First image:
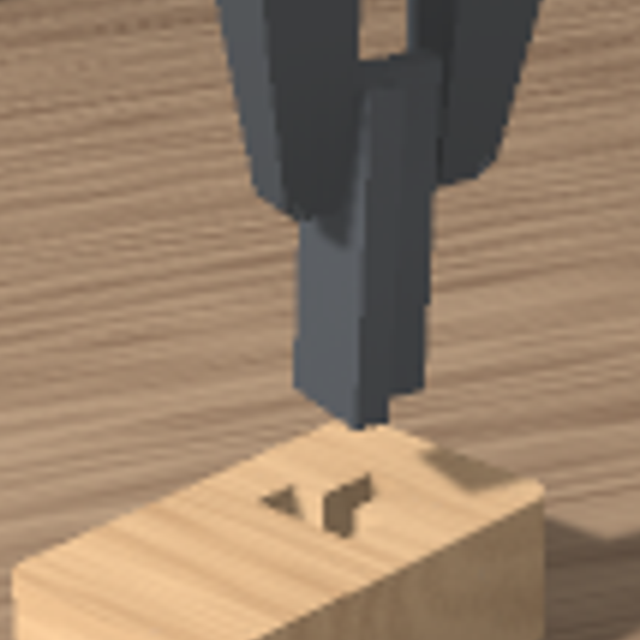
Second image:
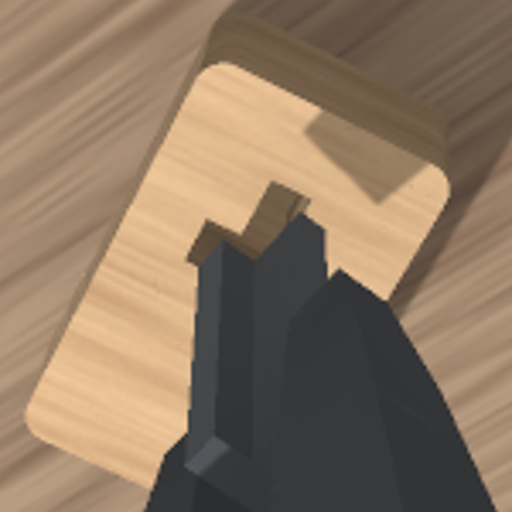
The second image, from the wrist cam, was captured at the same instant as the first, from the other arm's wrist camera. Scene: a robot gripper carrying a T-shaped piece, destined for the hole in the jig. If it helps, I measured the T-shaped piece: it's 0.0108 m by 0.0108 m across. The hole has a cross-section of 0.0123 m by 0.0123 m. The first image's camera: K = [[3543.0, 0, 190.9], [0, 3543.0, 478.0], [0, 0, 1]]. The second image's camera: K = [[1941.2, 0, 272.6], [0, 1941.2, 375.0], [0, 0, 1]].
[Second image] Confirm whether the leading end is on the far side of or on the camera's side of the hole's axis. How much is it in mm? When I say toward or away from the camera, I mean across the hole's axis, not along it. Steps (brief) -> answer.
The second image: leading end at (277, 259), hole at (264, 238)
The first image: leading end at (370, 396), hole at (344, 499)
Let g be the gap along the axis, d the offset away from the second image's camera, and s the offset to the right in the second image
s ≈ 1.6 mm
In the second image it looks 1.7 mm out along the axis: 0.43 g + 0.9 d - 0.01 s = 1.7
In the first image it looks 9.8 mm out along the axis: 0.9 g - 0.39 d - 0.19 s = 9.8
Solving: g = 10.0 mm, d = -2.9 mm
=> camera's side, 2.9 mm
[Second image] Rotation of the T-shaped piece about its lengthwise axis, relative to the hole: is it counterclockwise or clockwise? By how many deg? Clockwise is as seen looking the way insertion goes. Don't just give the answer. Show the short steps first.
Across its leading end, its midline runs from (233, 227) to (320, 290)
Matched to the hole, that would run from (226, 236) to (326, 281)
So it's rolled about 12° clockwise
=> clockwise, 12 deg
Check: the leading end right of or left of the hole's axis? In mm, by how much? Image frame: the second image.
right, 1.6 mm
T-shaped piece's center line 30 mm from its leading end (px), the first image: (383, 108)
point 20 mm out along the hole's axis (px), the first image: (340, 309)
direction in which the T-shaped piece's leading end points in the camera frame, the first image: [-0.02, 0.88, 0.47]
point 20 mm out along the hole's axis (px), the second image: (248, 331)
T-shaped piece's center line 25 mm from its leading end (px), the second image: (277, 396)
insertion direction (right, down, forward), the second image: [0.07, -0.49, 0.87]
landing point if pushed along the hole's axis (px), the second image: (284, 215)
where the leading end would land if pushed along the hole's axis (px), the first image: (371, 490)
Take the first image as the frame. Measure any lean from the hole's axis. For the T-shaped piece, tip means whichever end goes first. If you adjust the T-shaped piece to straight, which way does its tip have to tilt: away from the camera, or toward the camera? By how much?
Toward the camera, 3 degrees
